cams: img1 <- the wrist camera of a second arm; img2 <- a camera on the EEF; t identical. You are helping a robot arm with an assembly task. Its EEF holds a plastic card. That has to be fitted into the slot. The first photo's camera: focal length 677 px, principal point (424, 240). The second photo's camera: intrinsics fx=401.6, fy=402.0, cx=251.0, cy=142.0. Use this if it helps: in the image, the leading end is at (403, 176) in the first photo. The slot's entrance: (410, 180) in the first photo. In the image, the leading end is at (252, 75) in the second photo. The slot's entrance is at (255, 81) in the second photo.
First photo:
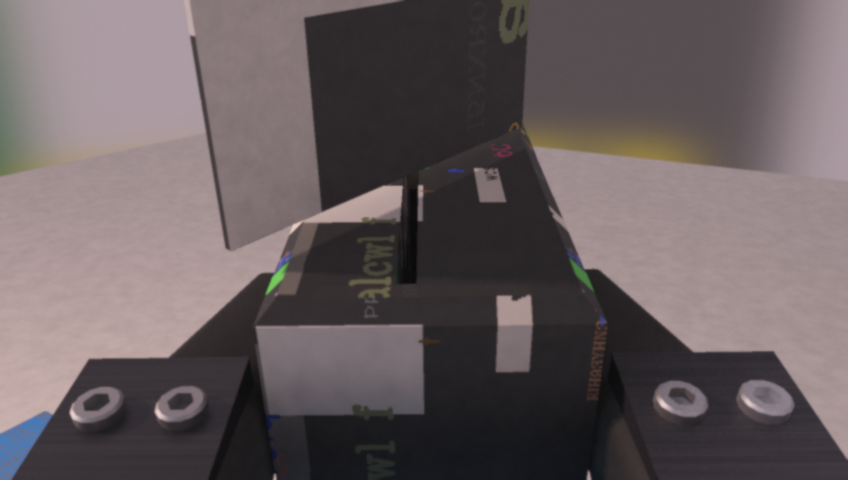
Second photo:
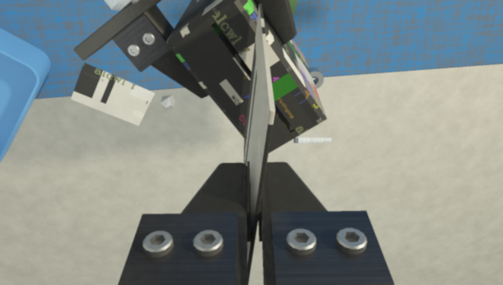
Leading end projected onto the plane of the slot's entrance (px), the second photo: (252, 73)
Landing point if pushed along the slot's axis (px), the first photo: (403, 190)
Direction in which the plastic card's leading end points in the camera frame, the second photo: [0.00, -0.51, 0.86]
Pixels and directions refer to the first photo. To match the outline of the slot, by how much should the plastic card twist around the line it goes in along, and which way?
Anticlockwise, 41°.
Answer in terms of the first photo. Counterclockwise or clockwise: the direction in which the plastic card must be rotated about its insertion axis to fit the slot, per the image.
counterclockwise
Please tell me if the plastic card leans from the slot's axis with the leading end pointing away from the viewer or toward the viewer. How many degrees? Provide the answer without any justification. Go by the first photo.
0 deg
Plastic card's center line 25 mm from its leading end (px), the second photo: (252, 102)
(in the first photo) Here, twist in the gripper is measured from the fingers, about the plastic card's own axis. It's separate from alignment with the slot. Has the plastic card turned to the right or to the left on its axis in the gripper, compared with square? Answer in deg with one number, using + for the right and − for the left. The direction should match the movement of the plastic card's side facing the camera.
-7
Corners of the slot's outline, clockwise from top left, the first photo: (407, 120), (419, 120), (416, 282), (395, 283)
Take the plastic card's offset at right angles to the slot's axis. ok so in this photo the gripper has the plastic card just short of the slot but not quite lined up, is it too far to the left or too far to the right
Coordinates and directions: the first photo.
too far to the left
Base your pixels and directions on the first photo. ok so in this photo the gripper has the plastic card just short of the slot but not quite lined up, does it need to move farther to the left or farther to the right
farther to the right
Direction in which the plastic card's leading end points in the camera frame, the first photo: [0.01, 0.89, 0.46]
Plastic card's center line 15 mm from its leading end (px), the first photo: (400, 60)
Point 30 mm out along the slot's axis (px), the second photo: (256, 115)
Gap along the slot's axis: 2 mm
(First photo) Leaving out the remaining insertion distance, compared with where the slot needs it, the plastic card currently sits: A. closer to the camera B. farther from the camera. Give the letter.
A
